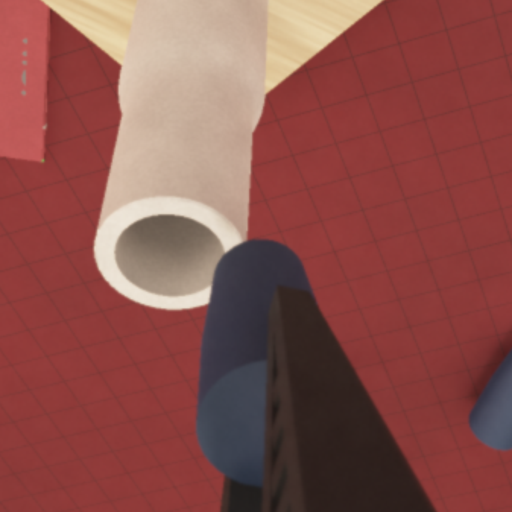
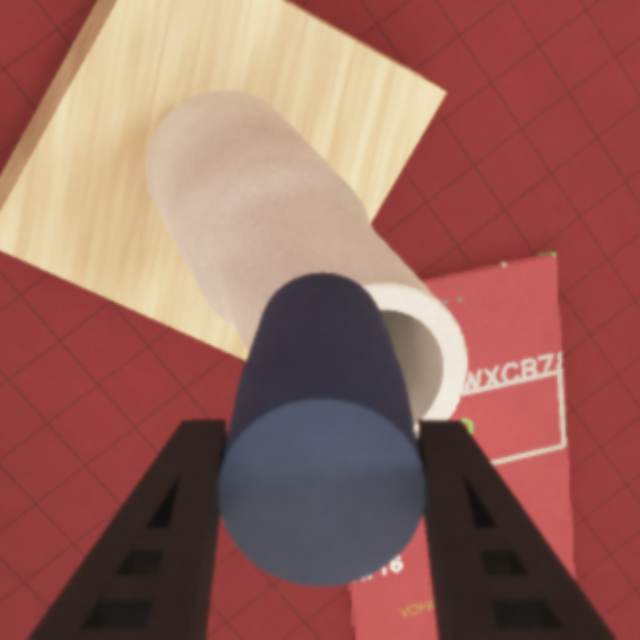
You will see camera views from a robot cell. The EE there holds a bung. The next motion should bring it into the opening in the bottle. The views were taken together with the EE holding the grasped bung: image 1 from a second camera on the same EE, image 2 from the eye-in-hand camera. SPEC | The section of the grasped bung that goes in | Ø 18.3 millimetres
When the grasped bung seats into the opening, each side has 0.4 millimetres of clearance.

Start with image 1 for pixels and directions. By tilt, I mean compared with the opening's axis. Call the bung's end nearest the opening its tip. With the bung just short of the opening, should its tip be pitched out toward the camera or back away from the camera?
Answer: Out toward the camera

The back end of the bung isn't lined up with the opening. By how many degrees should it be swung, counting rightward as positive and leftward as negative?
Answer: -3°

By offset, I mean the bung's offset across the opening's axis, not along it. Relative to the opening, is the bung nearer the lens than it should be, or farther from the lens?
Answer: Nearer

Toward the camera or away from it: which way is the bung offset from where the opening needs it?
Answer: Toward

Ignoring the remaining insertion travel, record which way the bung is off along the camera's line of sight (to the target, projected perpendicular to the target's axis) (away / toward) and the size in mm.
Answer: Toward, 8.7 mm

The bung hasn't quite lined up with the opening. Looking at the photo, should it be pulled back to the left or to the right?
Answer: It should be pulled back to the left.

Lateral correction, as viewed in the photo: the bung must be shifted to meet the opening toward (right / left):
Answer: Left
